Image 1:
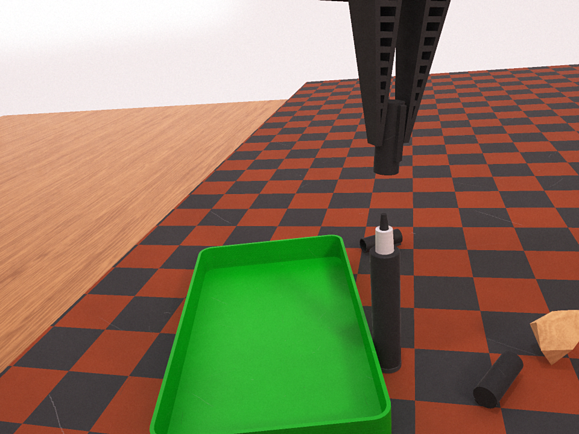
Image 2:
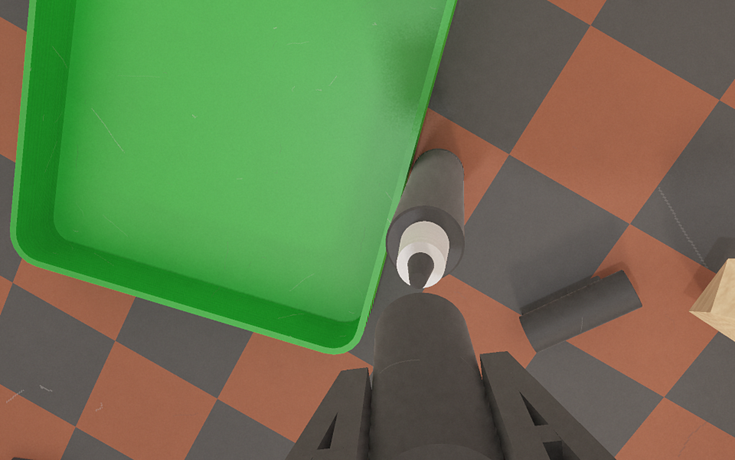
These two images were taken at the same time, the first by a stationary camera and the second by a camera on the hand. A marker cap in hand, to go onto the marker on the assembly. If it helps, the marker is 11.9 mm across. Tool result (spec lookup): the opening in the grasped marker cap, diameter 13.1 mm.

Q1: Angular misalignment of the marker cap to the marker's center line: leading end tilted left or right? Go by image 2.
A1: left

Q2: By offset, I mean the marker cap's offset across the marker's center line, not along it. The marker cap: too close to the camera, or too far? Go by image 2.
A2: Too close

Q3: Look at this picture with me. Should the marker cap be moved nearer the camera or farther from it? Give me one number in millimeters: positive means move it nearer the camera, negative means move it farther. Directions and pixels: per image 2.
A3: -1 mm

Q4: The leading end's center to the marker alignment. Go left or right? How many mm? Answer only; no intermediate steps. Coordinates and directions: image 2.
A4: left, 2 mm

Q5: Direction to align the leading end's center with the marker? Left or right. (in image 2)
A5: left

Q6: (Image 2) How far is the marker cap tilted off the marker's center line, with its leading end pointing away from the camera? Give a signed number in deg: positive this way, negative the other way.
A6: 1

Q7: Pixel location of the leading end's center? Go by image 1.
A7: (385, 171)

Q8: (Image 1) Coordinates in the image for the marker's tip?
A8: (383, 214)

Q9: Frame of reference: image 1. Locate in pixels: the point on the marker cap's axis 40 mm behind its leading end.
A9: (390, 105)

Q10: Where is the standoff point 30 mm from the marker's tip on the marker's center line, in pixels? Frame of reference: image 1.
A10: (382, 168)

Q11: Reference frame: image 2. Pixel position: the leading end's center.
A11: (421, 335)

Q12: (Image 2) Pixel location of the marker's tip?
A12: (417, 281)

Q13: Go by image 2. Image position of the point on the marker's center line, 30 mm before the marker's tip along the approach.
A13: (405, 344)

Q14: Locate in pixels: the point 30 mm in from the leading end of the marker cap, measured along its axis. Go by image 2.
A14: (433, 440)

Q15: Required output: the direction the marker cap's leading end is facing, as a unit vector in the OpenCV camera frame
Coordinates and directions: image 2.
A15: [0.03, -0.26, 0.96]

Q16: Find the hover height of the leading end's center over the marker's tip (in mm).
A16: 27 mm

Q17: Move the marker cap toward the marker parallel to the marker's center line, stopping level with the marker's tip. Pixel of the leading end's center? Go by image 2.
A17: (429, 278)

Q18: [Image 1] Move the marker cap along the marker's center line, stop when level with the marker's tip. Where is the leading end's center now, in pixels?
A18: (386, 213)

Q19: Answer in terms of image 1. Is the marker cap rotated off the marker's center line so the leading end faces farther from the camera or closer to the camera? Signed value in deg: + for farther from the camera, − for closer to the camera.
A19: -3

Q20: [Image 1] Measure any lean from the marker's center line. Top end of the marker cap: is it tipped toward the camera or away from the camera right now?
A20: away
